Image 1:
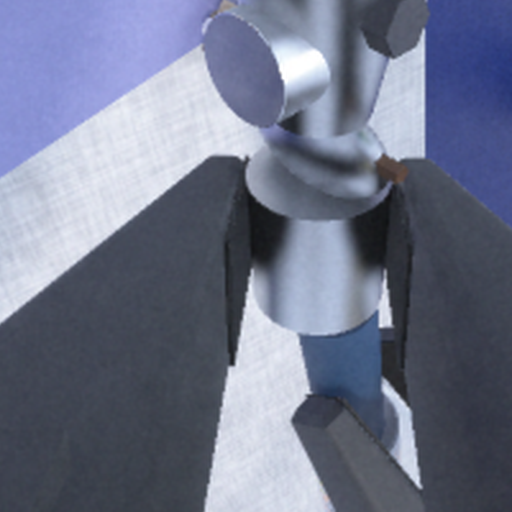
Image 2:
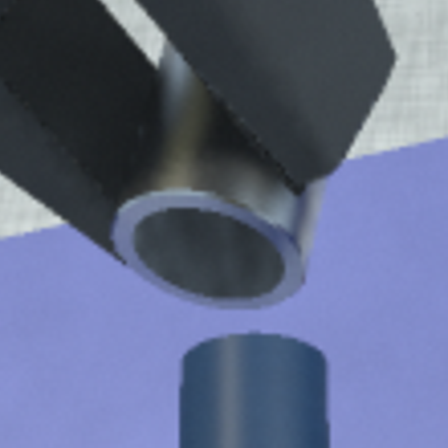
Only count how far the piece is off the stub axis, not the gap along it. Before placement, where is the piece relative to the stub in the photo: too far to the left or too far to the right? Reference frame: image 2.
It's too far to the left.

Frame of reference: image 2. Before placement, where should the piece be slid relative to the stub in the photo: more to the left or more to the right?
It should be slid more to the right.

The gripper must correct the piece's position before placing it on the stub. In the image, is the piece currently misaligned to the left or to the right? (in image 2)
To the left

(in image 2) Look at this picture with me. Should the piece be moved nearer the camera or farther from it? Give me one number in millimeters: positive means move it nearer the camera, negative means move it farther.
-1.7 mm

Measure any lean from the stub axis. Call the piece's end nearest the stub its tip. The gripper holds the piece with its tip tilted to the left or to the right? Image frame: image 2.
The tip is tilted to the left.

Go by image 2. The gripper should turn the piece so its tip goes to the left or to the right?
So the tip goes to the right.

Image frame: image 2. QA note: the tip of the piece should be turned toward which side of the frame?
Right

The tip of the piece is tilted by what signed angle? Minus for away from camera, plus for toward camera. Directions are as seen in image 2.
+3°

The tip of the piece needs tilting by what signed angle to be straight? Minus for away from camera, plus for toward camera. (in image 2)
-3°
